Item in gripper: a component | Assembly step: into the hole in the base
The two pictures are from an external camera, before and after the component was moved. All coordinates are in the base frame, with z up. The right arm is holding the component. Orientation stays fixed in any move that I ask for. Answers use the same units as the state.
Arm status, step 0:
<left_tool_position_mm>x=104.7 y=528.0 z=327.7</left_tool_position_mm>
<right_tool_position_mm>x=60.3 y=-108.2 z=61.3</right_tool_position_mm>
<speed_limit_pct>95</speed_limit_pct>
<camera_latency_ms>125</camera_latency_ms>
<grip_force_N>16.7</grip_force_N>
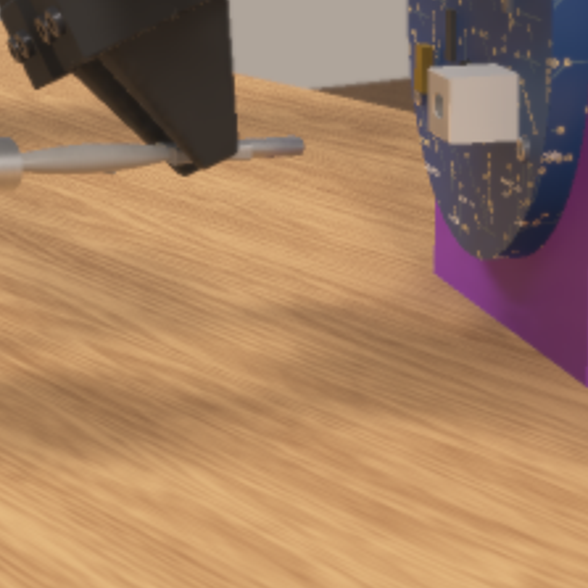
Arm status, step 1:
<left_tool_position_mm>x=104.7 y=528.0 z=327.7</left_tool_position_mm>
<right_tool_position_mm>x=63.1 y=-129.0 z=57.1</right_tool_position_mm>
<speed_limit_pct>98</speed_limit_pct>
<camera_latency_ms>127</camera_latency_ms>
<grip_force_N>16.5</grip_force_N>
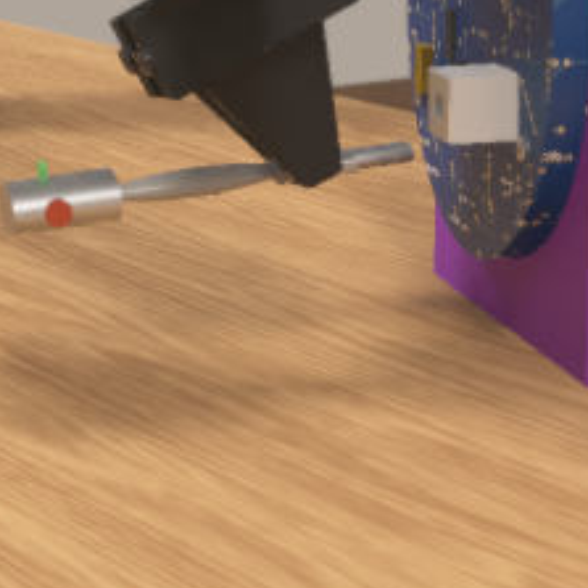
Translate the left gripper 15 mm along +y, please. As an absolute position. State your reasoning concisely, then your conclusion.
Now at x=104.7 y=528.0 z=327.7
Move by x=0.0 y=15.0 z=0.0
x: 104.7 + 0.0 = 104.7
y: 528.0 + 15.0 = 543.0
z: 327.7 + 0.0 = 327.7
So: x=104.7 y=543.0 z=327.7
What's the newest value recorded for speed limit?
98%
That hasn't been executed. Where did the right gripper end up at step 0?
x=60.3 y=-108.2 z=61.3
